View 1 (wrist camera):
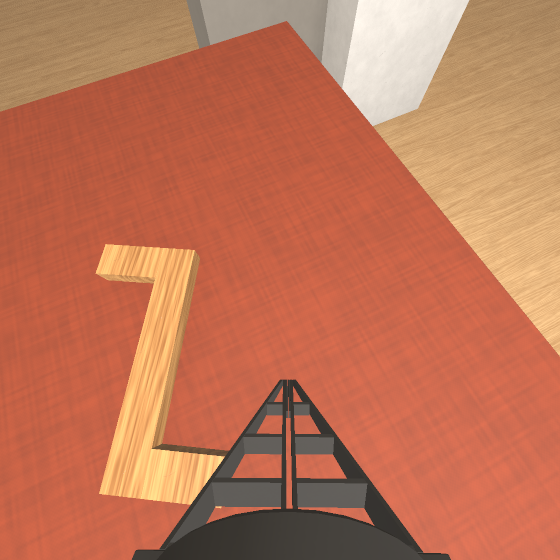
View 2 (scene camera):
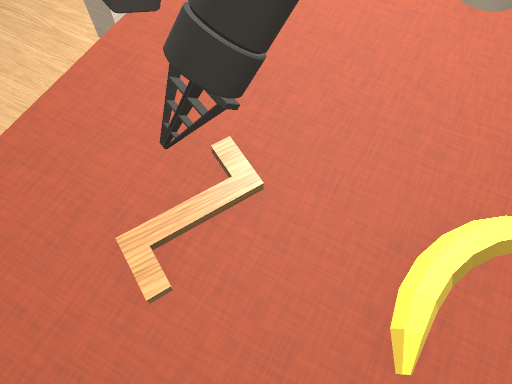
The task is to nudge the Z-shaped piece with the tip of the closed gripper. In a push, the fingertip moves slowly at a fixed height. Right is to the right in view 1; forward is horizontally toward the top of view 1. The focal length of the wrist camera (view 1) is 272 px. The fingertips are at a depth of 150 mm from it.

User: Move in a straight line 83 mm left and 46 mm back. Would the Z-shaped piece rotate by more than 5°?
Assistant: Yes.
